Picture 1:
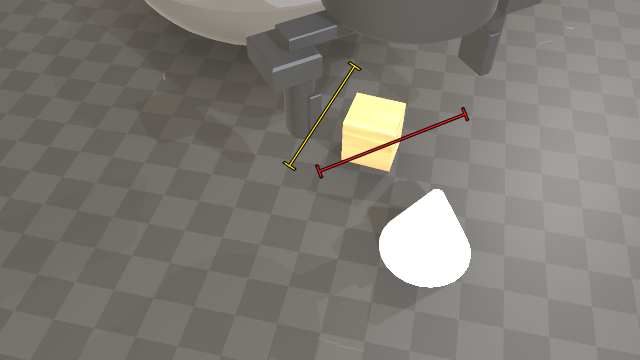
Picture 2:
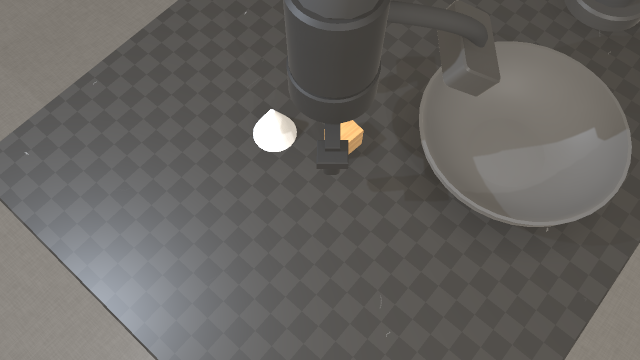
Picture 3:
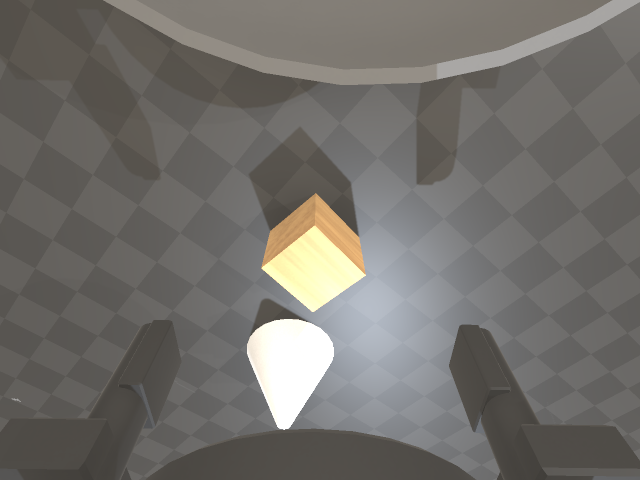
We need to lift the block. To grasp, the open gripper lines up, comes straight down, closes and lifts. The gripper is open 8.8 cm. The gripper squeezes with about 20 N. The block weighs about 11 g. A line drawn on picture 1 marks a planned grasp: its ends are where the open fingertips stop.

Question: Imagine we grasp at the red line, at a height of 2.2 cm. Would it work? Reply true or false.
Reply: false
